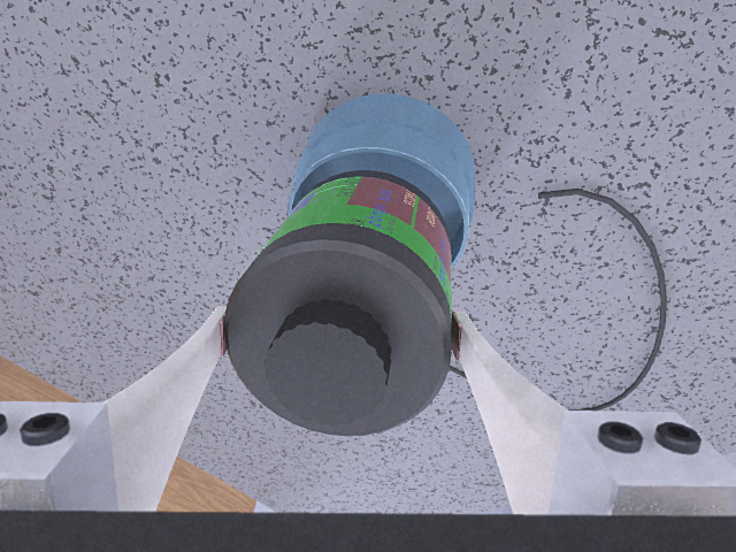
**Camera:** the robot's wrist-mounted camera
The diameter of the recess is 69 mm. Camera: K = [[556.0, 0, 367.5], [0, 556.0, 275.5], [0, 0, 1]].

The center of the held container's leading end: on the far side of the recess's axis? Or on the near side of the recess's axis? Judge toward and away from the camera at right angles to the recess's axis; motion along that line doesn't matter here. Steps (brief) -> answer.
Leading end at [367, 249], recess at [376, 228]
Gap along the axis ≈ 10.7 mm
Pushed straight in, it lands at [371, 232]
Its miss has a component of 4.7 px to the far side
Scale that way ≈ 1.95 px/mm
Offset = 4.7 / 1.95 = 2.4 mm
Answer: Far side

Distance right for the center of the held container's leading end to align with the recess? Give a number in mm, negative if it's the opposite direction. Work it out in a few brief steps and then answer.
Leading end at [367, 249], recess at [376, 228]
Gap along the axis ≈ 10.7 mm
Pushed straight in, it lands at [371, 232]
Its miss has a component of 3.6 px left
Scale that way ≈ 2.51 px/mm
Offset = 3.6 / 2.51 = 1.4 mm
Answer: +1.4

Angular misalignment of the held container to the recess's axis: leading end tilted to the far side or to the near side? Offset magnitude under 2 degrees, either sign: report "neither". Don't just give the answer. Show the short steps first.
Leading end at [367, 249]
50 mm back along its center line: [346, 313]
If it were straight, that would be at [345, 349]
The difference has a component of 29.6 px to the near side
At about 2.07 px/mm, that's 29.6 / 2.07 = 14.3 mm
Its tail end leans asin(14.3 / 50) = 17° that way, so its leading end points to the far side
Answer: Far side
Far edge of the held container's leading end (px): [352, 314]
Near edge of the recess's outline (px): [393, 154]
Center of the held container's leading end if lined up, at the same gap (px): [372, 245]
